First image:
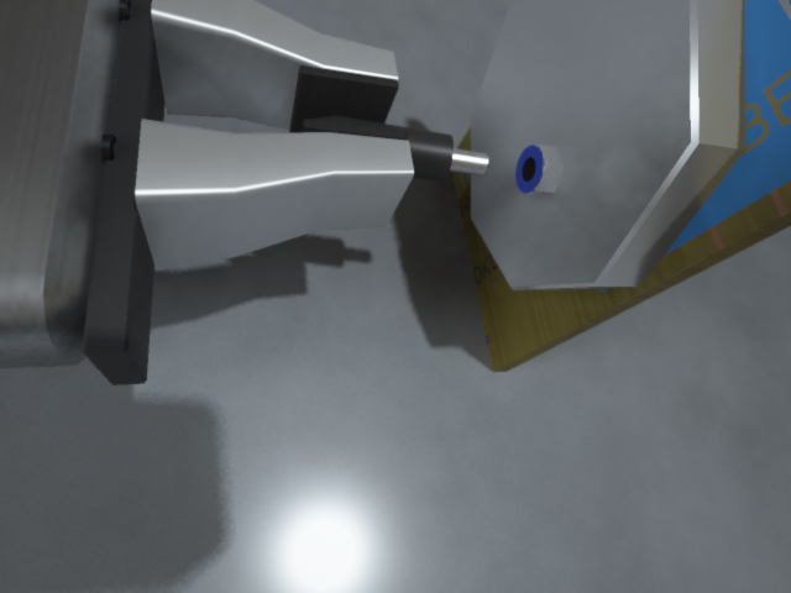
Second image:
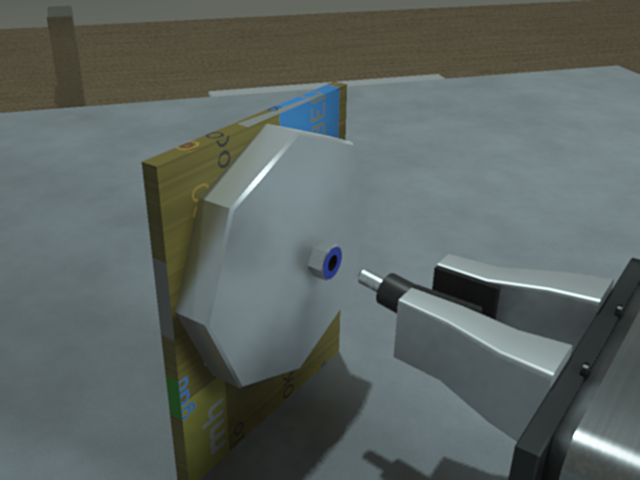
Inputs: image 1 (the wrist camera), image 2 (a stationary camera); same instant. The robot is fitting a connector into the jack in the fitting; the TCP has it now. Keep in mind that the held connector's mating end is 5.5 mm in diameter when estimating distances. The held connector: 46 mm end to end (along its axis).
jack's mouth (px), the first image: (528, 169)
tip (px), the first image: (486, 165)
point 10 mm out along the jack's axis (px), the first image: (495, 165)
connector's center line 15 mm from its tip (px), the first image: (430, 156)
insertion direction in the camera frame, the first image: [0.94, 0.00, 0.33]
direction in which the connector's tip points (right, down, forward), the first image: [0.97, 0.09, 0.21]
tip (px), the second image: (361, 275)
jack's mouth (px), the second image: (332, 263)
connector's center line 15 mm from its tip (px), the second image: (396, 293)
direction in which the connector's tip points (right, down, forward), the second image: [-0.75, -0.39, 0.54]
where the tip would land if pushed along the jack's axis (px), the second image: (331, 264)
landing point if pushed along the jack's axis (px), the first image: (527, 169)
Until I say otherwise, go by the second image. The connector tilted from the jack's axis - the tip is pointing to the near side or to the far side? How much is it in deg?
far side, 3°
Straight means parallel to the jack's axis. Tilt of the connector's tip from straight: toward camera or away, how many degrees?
Away, 3°
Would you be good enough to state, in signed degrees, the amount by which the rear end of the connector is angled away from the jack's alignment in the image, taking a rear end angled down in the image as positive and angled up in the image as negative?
+8°
